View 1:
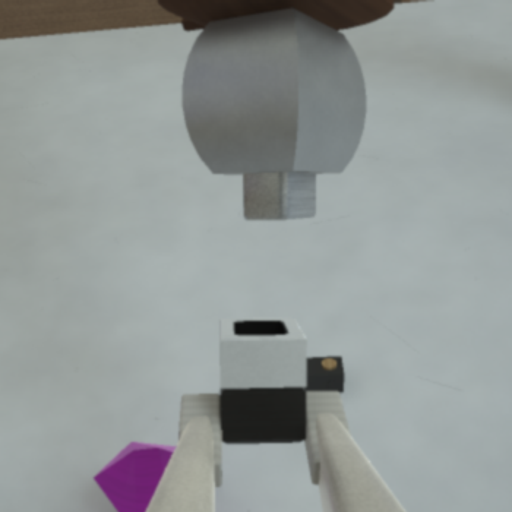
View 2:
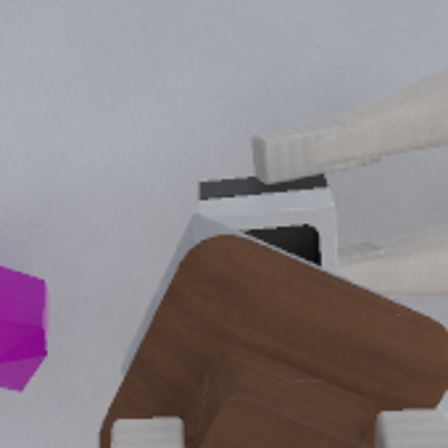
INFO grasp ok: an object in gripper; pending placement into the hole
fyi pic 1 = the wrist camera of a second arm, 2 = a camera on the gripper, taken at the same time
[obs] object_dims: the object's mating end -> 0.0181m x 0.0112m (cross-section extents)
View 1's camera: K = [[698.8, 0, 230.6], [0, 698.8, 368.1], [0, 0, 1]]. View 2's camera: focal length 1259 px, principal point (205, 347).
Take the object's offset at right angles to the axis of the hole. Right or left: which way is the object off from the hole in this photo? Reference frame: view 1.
It's off to the right.
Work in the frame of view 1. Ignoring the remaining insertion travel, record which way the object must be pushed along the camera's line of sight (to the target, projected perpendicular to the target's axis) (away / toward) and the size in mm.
Toward, 4 mm
